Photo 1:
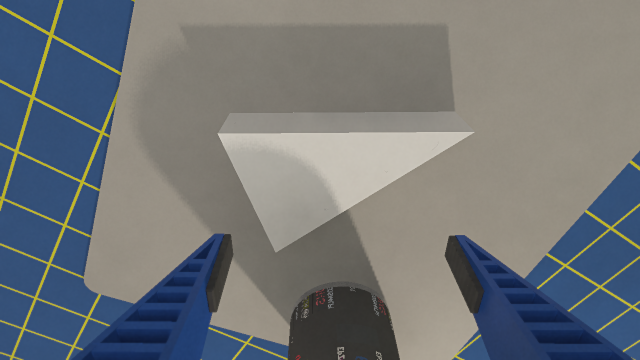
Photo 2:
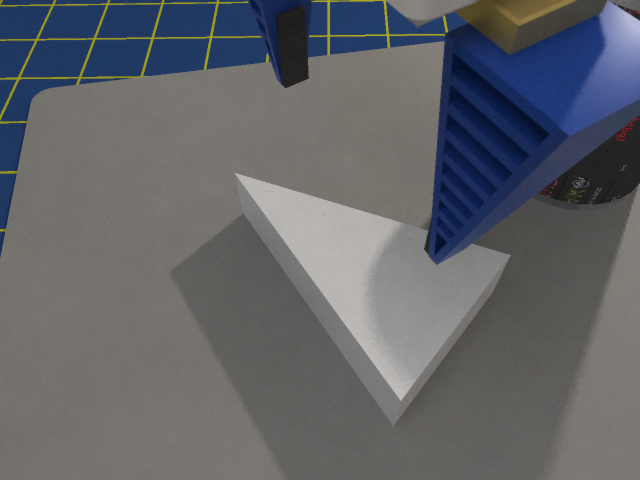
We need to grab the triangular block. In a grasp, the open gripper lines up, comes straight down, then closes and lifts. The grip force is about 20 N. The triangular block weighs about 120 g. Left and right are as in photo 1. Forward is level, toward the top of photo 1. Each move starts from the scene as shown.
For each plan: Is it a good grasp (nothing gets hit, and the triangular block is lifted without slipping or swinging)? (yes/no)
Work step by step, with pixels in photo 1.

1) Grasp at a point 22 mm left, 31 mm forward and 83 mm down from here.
Open fingertips: [213, 93] and [364, 95]
Their height above the table: 9 mm
Way in: clear.
Between the pads: nothing. They close 7 mm to the side of it.
Answer: no

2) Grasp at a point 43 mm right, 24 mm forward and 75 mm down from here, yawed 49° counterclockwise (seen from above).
Open fingertips: [363, 164] and [479, 53]
Their height above the table: 18 mm
Way in: a finger hits the triangular block at [369, 182].
Answer: no

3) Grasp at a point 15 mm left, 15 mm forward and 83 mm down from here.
Open fingertips: [230, 122] and [375, 124]
Their height above the table: 9 mm
Way in: a finger hits the triangular block at [383, 132].
Answer: no
